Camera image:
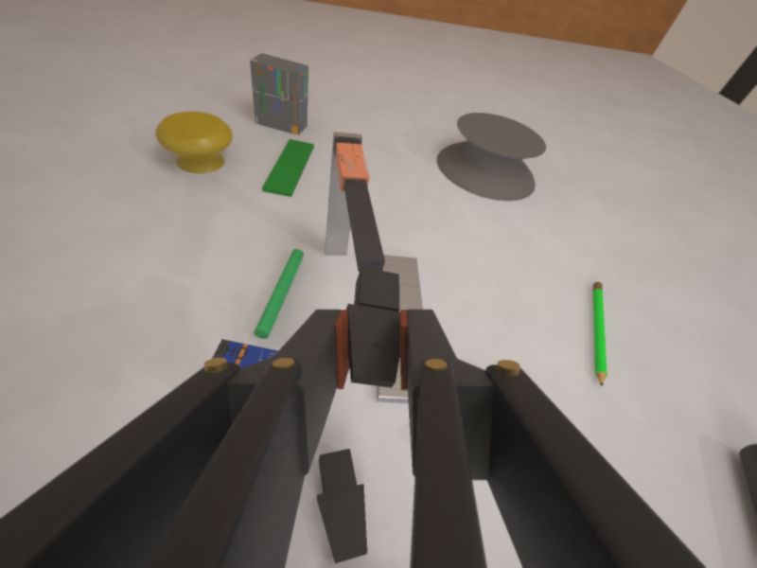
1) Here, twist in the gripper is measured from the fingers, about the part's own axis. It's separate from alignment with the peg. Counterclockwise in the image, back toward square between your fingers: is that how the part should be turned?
Yes

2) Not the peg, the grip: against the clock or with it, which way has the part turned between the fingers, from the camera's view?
with

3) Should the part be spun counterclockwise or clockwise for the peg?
Counterclockwise

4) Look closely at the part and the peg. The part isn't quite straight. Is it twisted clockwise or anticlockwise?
clockwise

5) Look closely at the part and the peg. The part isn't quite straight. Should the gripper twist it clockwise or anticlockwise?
anticlockwise

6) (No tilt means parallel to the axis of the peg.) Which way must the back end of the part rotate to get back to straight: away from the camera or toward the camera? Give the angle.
Toward the camera, 2°

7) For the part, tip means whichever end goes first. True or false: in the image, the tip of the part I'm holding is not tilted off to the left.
True

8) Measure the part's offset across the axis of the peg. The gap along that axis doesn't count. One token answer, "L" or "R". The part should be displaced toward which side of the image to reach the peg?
L

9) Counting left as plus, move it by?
1 mm

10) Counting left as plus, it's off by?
-1 mm

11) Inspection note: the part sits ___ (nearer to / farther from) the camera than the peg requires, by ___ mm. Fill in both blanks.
Nearer to, 5 mm

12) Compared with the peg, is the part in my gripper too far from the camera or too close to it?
It's too close to the camera.
